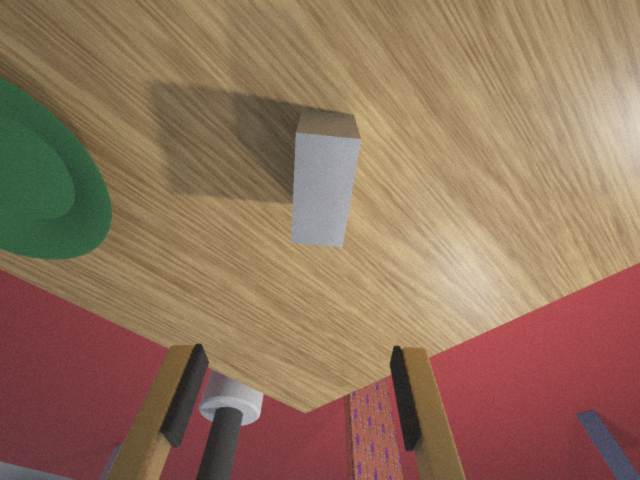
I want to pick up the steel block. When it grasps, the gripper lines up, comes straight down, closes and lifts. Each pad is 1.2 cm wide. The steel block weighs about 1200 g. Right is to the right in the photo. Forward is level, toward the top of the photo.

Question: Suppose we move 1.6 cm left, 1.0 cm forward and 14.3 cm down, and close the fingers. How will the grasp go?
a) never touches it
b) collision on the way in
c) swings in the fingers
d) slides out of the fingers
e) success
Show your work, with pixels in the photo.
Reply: Open fingertips: (245, 169) and (336, 169)
Their height above the table: 1.4 cm
Way in: a finger hits the steel block at (341, 187).
Answer: b

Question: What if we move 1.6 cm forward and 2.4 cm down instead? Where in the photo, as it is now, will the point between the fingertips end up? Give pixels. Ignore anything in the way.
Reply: (301, 276)

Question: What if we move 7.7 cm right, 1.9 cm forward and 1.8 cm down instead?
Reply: (507, 284)

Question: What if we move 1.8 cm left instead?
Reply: (247, 352)

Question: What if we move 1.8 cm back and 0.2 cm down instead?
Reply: (300, 375)

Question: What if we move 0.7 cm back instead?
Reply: (298, 364)

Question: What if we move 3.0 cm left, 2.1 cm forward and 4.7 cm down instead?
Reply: (236, 230)

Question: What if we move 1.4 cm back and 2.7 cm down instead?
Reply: (303, 318)

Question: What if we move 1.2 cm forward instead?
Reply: (296, 333)
